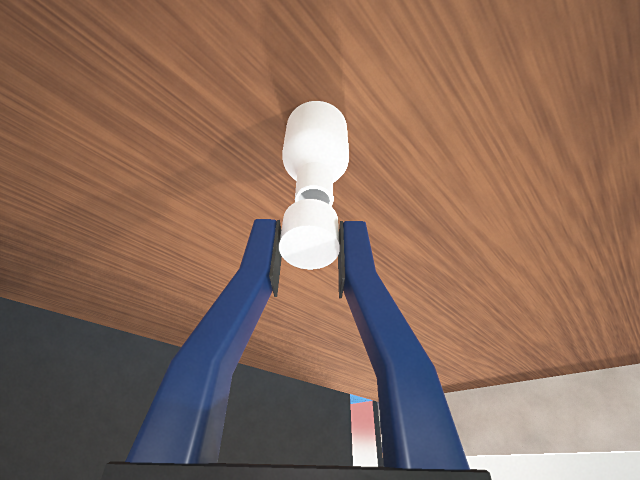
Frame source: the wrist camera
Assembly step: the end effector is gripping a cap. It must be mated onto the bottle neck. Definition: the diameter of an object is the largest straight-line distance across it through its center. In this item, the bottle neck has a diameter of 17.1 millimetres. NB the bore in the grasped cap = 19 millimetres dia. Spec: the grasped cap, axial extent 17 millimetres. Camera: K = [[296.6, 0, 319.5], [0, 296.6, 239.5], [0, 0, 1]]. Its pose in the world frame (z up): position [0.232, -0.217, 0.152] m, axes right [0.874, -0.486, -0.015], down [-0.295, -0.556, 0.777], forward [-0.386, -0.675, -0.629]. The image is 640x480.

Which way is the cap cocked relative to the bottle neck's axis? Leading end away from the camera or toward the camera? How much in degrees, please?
Away, 9°
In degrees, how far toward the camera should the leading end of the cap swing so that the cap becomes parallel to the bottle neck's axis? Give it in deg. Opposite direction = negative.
9
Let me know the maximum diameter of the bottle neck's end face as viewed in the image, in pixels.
39 px
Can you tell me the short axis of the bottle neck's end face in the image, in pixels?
28 px
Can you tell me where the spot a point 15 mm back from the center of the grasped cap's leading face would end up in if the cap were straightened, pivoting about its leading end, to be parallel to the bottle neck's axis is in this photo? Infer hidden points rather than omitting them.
(309, 249)
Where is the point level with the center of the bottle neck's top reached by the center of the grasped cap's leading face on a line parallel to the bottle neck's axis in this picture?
(311, 203)
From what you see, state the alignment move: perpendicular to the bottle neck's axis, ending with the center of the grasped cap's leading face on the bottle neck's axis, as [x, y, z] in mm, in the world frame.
[1.7, 0.7, 0.0]
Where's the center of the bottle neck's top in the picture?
(314, 200)
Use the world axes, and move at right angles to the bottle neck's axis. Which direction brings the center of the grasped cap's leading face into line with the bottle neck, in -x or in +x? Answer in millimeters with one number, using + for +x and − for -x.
1.7
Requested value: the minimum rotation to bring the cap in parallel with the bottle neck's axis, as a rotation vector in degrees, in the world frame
[7, -5, 0]
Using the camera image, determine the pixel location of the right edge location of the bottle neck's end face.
(333, 201)
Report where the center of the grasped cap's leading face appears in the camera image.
(310, 221)
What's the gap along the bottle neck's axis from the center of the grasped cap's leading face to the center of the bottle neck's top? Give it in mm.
10.9 mm
